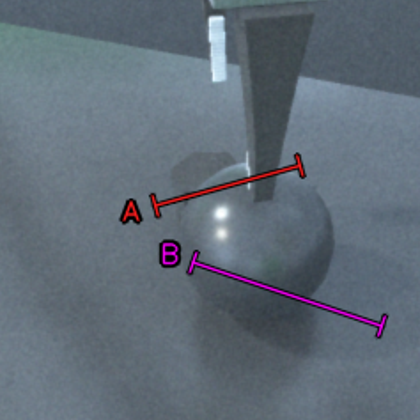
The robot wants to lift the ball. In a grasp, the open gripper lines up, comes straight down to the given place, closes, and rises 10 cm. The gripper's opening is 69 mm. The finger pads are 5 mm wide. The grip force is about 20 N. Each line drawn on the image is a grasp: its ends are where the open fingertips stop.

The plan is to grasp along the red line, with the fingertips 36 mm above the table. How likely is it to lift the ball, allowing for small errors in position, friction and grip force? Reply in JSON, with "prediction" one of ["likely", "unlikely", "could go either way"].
{"prediction": "unlikely"}
